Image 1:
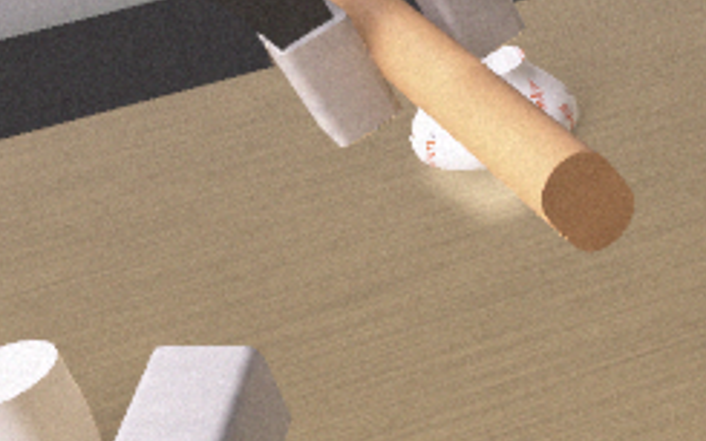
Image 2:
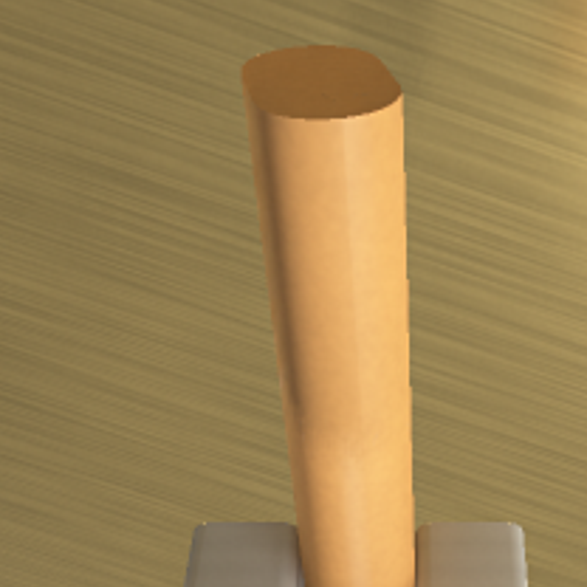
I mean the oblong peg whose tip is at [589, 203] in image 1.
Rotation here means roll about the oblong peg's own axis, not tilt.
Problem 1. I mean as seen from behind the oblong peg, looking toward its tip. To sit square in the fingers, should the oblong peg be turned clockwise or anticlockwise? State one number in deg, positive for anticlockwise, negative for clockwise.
15
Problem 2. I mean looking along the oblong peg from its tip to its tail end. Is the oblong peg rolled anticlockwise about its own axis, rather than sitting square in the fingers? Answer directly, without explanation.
yes
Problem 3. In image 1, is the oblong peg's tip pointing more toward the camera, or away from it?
toward
